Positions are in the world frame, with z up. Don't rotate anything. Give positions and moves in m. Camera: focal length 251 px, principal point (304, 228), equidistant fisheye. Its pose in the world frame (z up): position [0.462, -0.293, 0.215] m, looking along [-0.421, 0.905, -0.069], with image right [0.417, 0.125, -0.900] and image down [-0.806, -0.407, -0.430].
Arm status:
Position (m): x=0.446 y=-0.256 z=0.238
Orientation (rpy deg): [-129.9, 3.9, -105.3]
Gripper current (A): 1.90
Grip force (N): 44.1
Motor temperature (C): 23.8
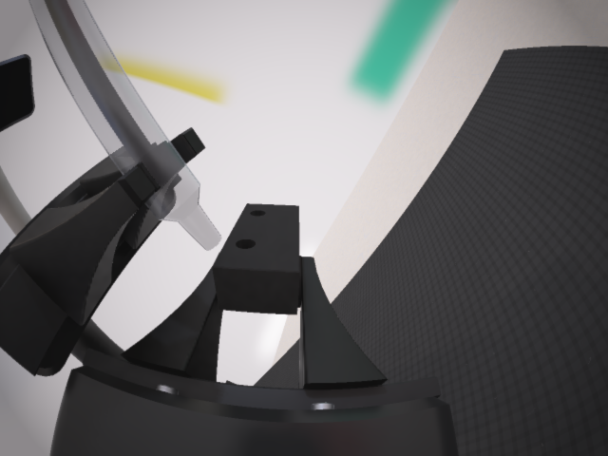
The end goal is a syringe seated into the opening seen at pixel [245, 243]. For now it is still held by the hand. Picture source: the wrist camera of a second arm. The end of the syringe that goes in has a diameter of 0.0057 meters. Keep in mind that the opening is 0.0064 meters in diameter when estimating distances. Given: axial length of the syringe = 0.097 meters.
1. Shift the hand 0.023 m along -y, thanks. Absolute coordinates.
x=0.446 y=-0.279 z=0.238
